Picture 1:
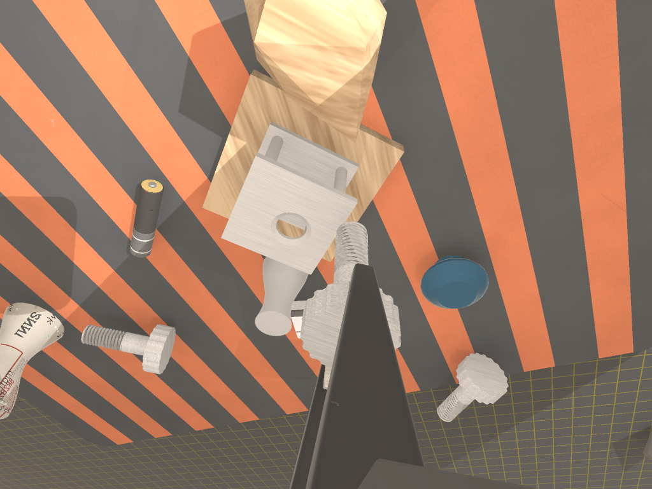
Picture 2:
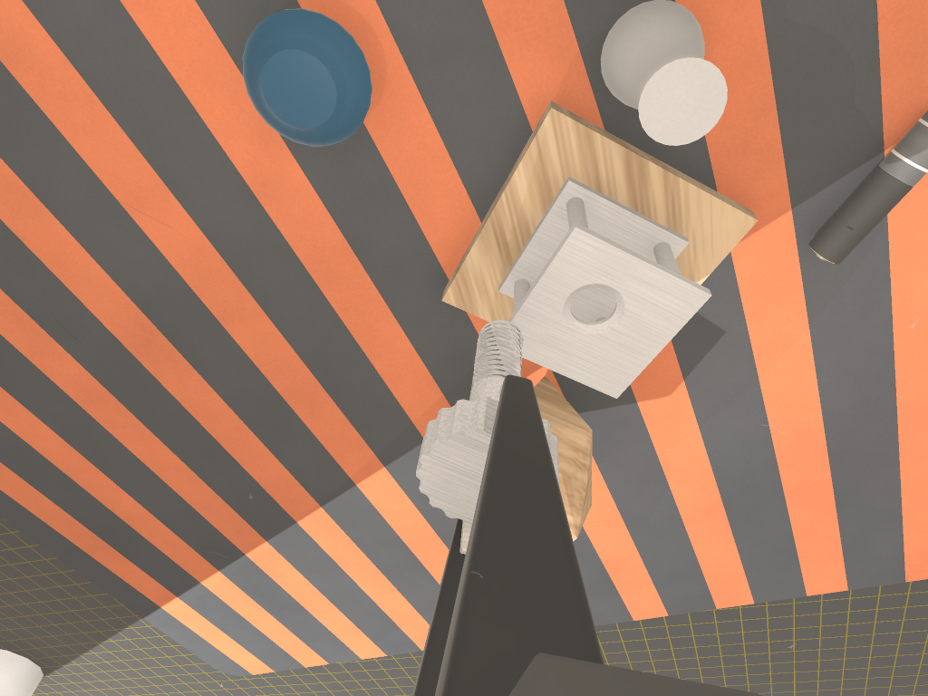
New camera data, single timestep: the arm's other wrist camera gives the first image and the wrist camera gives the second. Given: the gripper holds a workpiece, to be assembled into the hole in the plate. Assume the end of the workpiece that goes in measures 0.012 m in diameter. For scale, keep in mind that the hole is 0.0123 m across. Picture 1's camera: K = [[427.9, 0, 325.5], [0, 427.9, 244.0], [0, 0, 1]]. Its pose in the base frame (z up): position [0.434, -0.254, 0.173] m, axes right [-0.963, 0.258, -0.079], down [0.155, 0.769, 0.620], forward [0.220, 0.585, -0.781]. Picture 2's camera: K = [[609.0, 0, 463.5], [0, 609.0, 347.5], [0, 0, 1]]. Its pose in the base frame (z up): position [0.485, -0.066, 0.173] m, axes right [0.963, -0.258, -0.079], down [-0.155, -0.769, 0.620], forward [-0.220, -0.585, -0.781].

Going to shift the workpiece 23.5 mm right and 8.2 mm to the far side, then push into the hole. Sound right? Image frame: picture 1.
Not yet. That move goes the wrong way. Shift the workpiece 23.5 mm left and 8.2 mm to the far side. Then guide it straight in.
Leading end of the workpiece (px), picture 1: (351, 233)
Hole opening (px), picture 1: (290, 229)
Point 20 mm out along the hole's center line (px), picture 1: (282, 262)
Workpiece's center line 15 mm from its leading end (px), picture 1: (351, 259)
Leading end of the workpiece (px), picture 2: (500, 337)
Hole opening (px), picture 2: (593, 309)
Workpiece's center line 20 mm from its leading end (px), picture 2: (496, 386)
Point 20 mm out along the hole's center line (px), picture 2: (601, 356)
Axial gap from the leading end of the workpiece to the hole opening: 7.4 mm
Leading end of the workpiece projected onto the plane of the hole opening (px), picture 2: (501, 320)
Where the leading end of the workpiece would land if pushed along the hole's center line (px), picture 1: (352, 221)
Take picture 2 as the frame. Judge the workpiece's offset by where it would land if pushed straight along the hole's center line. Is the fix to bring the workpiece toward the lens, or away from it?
Toward the lens, 2.1 mm.
